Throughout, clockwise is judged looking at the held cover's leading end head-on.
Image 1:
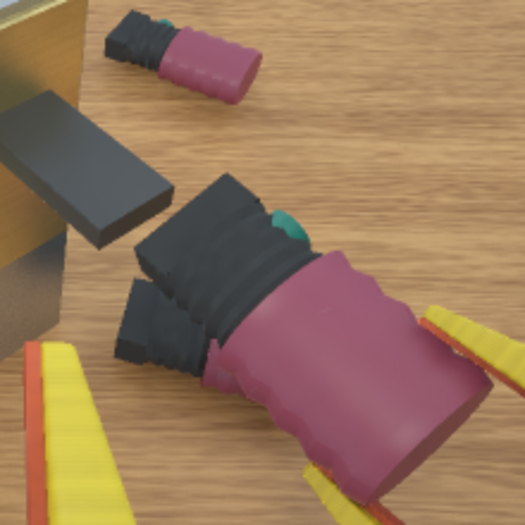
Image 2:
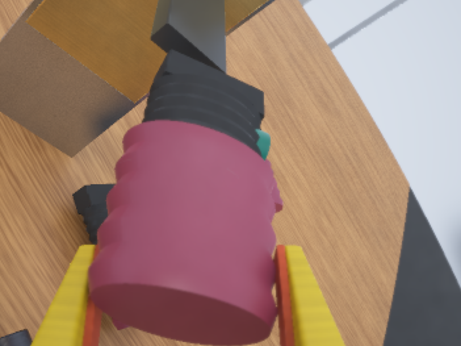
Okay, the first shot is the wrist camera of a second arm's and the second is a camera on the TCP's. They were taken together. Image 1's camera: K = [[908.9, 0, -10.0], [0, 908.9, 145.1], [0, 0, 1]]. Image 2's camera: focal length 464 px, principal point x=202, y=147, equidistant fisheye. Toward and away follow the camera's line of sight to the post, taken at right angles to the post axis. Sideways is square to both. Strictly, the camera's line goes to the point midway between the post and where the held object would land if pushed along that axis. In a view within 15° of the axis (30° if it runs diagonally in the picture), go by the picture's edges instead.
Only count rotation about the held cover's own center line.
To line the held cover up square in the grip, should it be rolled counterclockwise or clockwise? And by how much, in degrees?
26° clockwise
